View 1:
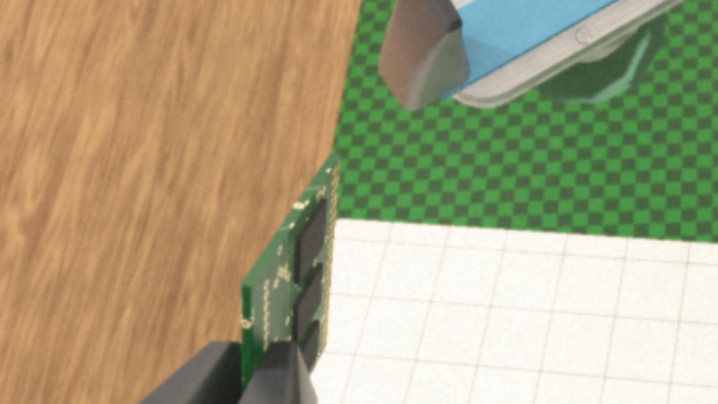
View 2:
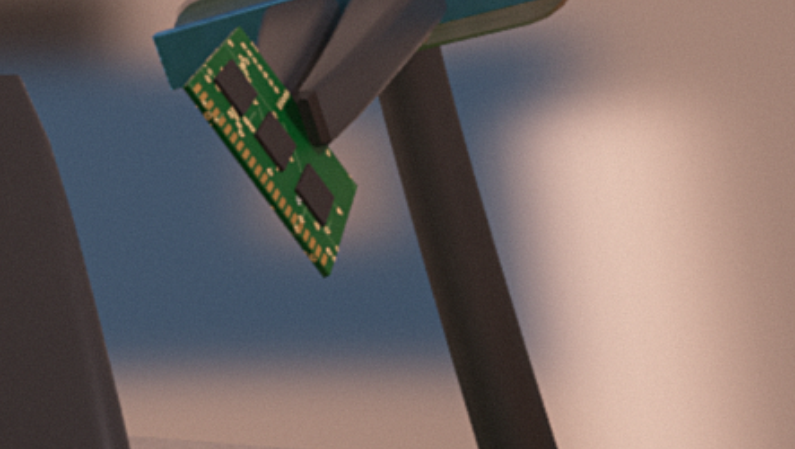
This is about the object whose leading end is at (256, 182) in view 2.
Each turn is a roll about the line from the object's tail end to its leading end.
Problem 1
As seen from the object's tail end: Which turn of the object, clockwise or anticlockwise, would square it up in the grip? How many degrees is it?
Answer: anticlockwise, 18°

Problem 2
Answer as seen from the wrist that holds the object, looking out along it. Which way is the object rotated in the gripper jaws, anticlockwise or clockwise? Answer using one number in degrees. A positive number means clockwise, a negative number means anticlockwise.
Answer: 18

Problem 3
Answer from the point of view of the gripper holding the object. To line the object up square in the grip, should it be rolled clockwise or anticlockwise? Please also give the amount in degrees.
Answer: anticlockwise, 18°

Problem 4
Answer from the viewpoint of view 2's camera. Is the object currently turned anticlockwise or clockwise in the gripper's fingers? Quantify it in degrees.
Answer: anticlockwise, 18°
